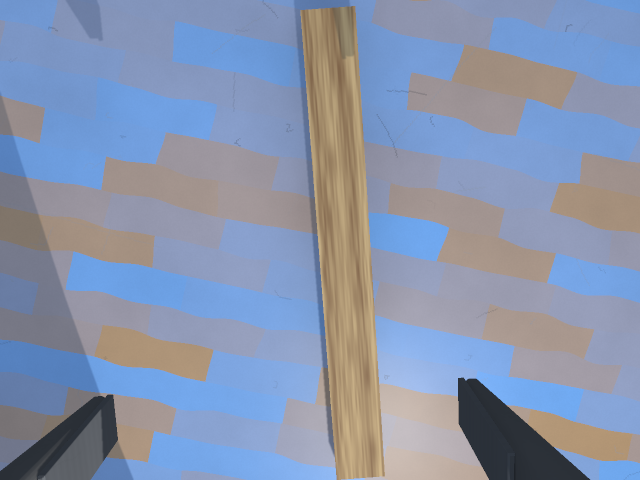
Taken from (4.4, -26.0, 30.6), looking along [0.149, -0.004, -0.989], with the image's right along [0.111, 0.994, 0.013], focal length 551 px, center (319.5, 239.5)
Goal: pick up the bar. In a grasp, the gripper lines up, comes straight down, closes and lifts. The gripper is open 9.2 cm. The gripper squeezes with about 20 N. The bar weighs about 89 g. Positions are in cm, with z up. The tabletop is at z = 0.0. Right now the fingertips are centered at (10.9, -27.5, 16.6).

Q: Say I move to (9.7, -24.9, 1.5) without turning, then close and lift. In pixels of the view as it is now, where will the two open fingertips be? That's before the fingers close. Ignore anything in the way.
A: (259, 259) and (431, 251)

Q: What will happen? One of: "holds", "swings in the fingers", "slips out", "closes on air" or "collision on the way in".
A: holds
